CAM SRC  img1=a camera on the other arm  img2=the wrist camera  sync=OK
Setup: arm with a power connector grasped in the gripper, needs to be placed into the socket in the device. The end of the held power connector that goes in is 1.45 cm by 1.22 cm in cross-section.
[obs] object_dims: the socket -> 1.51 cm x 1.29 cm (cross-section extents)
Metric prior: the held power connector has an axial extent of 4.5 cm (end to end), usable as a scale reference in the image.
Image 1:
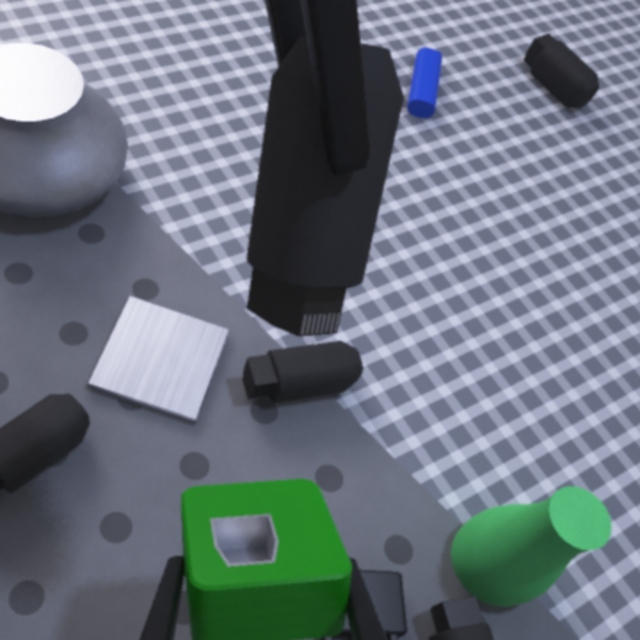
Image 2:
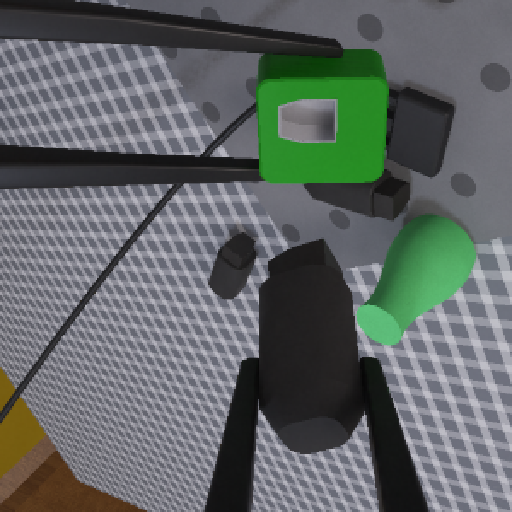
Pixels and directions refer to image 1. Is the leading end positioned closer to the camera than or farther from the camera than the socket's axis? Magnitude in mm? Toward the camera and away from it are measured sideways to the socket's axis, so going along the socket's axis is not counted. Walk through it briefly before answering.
Image 1: leading end at (294, 321), socket at (245, 539)
Image 2: leading end at (304, 262), socket at (307, 121)
Let g be the gap along the axis, d the offset away from image 1's camera, and s the offset to the right in image 1
s ≈ 7.9 mm
In image 1 it looks 39.5 mm out along the axis: 0.77 g + 0.64 d - 0.02 s = 39.5
In image 2 it looks -2.1 mm across the axis (right is positive): 0.97 d - 0.23 s = -2.1
Solving: g = 51.7 mm, d = -0.3 mm
=> 0.3 mm closer

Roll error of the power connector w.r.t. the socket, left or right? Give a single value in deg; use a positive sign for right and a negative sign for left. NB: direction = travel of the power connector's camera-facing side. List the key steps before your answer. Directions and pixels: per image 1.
Across its leading end, its midline runs from (267, 323) to (321, 319)
Matched to the socket, that would run from (262, 318) to (326, 324)
So it's rolled about 22° right
=> 22

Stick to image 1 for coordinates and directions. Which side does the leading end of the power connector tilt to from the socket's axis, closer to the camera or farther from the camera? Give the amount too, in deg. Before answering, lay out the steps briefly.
If it were straight, the power connector would be seen about 69° from end-on
It's seen about 72° from end-on
Its rear end leans 72 - 69 = 3° farther from the camera, so its leading end points closer to the camera
=> 3° closer

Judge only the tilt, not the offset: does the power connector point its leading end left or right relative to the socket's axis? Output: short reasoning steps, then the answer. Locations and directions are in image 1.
Leading end at (294, 321)
20 mm back along its center line: (314, 209)
If it were straight, that would be at (301, 209)
The difference has a component of 13.5 px right
At about 5.93 px/mm, that's 13.5 / 5.93 = 2.3 mm
Its rear end leans asin(2.3 / 20) = 7° that way, so its leading end points left
=> left

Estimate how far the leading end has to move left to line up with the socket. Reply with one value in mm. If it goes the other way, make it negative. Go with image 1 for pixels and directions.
7.9

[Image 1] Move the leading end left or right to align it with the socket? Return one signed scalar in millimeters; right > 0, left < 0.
-7.9
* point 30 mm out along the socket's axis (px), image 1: (248, 422)
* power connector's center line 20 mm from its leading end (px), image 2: (307, 331)
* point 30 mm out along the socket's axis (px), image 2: (309, 182)
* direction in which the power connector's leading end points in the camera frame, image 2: [-0.01, -0.68, 0.73]
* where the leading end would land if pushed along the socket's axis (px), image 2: (301, 144)
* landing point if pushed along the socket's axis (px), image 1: (281, 541)

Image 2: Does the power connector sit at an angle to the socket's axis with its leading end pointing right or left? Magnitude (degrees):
1° left
